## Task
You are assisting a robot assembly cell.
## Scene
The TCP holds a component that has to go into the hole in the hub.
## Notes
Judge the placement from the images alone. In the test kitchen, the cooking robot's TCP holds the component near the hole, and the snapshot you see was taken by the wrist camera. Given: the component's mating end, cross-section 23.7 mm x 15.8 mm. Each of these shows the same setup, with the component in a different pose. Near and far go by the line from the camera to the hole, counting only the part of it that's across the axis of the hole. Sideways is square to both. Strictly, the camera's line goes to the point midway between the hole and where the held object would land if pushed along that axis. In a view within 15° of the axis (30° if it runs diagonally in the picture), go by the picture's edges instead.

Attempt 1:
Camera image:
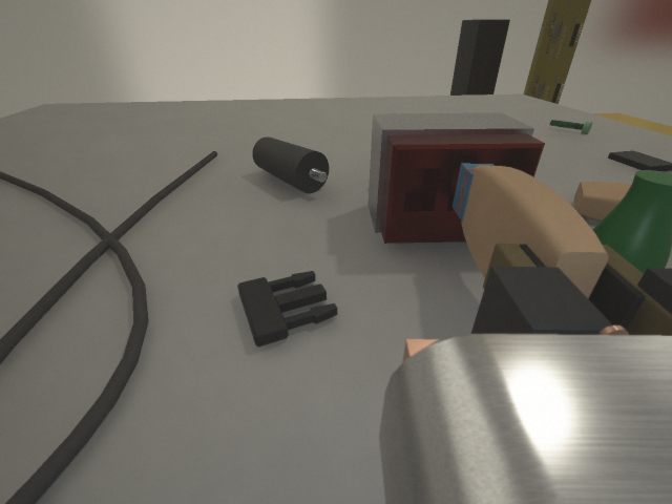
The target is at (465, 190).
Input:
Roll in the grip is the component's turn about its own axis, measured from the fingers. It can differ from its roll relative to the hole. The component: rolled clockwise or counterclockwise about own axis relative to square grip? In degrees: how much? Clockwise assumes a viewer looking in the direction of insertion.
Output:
0°
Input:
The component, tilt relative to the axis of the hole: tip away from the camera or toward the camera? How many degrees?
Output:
away, 2°
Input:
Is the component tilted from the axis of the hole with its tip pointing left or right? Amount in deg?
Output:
right, 1°
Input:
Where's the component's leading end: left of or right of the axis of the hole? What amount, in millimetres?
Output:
right, 4 mm

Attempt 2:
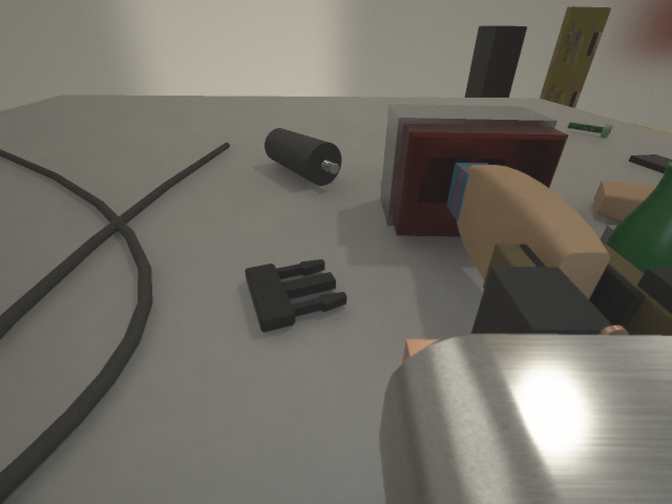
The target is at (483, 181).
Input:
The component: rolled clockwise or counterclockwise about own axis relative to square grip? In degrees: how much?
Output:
0°
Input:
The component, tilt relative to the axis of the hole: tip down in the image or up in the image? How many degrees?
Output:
0°
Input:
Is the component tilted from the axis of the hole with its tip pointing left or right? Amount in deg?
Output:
left, 2°
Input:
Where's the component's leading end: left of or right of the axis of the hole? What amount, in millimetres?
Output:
left, 10 mm

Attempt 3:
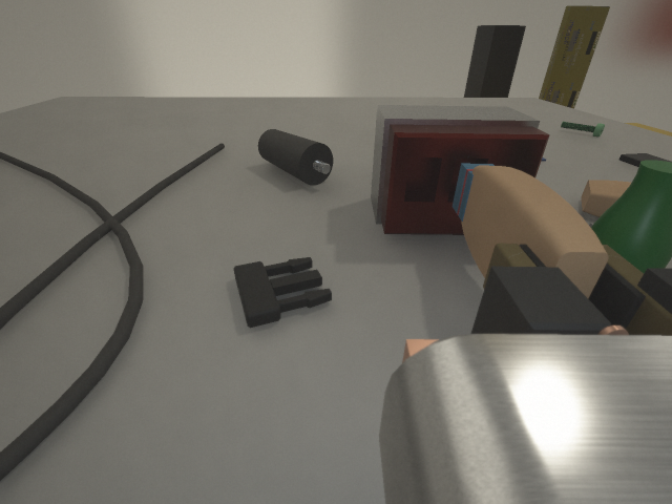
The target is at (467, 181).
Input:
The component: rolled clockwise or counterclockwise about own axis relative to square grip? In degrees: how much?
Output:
0°
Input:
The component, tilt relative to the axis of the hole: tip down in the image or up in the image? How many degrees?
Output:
0°
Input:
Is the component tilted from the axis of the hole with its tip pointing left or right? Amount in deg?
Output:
0°
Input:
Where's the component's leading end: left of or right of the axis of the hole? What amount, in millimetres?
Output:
0 mm

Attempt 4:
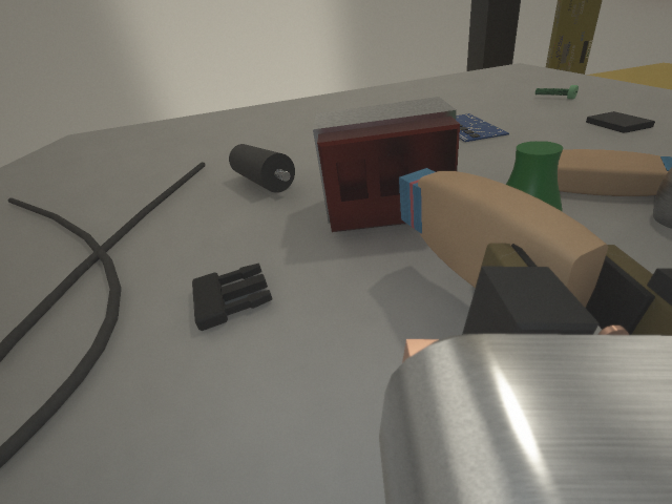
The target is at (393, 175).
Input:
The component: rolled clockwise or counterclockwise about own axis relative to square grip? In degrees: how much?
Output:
counterclockwise, 10°
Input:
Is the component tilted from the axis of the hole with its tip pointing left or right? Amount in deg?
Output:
left, 22°
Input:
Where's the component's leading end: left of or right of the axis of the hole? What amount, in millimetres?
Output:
right, 6 mm

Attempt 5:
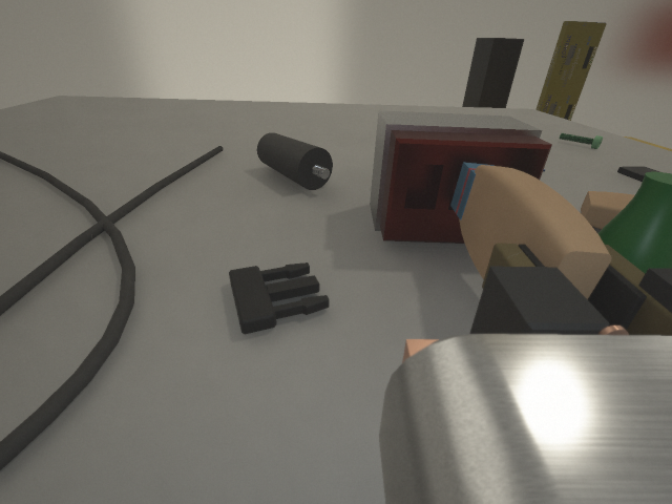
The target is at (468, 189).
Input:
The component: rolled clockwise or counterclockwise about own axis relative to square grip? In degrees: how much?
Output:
clockwise, 5°
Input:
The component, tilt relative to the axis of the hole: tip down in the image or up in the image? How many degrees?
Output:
up, 1°
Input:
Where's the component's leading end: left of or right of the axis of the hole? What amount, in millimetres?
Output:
0 mm

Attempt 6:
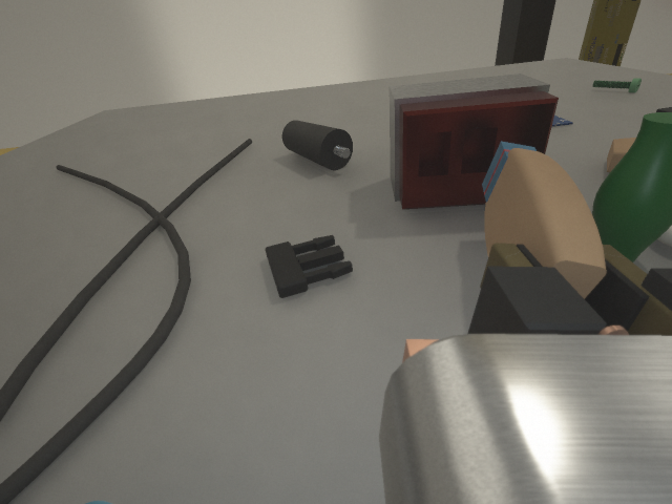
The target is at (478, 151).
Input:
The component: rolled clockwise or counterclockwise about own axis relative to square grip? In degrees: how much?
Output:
clockwise, 5°
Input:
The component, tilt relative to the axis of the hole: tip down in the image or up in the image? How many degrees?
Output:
up, 6°
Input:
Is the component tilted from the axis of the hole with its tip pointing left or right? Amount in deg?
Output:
right, 8°
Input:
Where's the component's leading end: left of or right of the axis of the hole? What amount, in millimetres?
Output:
right, 7 mm

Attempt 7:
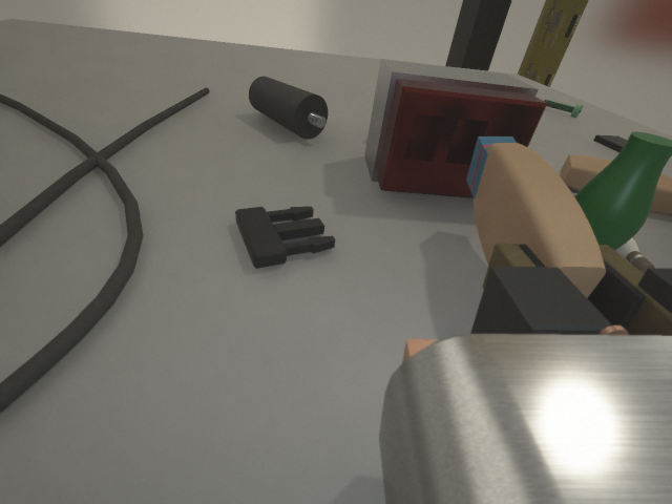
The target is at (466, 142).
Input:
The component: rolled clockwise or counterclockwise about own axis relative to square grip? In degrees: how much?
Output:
counterclockwise, 2°
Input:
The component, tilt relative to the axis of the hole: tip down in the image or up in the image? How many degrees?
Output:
up, 6°
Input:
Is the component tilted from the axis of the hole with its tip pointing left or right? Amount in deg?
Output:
right, 6°
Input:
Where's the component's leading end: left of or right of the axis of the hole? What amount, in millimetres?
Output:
right, 2 mm
